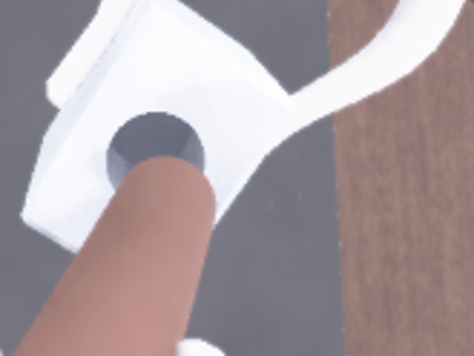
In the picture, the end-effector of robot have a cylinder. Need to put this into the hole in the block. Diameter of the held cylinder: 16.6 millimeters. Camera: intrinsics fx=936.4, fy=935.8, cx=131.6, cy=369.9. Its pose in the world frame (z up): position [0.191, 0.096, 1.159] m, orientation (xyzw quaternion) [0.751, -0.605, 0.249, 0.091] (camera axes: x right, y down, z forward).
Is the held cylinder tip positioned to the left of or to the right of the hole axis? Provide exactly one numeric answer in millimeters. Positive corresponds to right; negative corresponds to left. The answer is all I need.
0
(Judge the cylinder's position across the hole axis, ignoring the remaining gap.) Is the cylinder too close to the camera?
No.
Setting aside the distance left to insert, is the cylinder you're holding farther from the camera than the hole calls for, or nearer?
Farther
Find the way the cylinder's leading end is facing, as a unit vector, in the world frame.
[0.68, -0.41, -0.60]
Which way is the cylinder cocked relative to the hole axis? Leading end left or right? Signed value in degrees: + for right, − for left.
10
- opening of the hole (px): (155, 162)
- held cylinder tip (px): (165, 206)
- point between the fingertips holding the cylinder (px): (88, 354)
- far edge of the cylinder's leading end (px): (173, 254)
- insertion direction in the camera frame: [-0.02, -0.45, 0.89]
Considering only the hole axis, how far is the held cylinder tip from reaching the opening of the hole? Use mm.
Hard to tell when looking along the axis: roughly 0 to 17 mm. A look from the side would settle it.
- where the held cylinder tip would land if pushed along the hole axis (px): (163, 191)
